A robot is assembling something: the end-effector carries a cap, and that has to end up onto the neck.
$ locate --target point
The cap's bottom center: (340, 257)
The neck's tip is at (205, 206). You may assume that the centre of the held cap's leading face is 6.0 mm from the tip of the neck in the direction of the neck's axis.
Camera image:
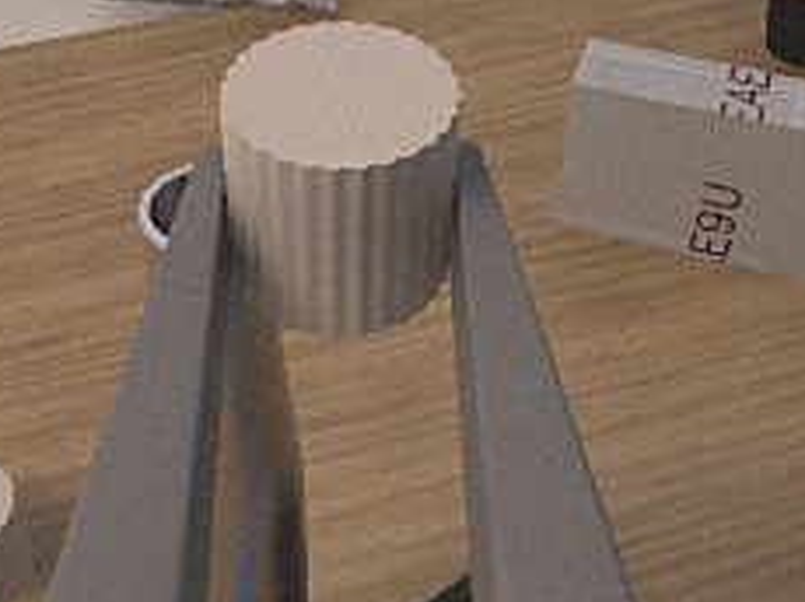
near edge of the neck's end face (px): (205, 255)
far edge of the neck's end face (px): (205, 161)
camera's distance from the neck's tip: 14.1 cm
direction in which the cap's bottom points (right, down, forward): [0.00, 0.72, 0.69]
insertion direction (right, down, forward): [0.00, 0.72, 0.69]
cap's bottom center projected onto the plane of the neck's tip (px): (340, 304)
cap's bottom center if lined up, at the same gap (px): (201, 160)
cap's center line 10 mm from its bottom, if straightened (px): (340, 171)

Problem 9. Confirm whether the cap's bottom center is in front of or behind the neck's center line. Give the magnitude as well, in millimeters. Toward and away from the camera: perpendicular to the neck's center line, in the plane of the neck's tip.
in front, 14 mm

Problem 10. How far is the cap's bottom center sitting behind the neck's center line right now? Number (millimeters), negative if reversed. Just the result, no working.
-14

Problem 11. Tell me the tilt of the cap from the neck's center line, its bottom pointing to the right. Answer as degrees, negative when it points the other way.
0

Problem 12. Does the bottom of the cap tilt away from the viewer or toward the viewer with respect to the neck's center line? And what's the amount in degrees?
0°
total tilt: 0°
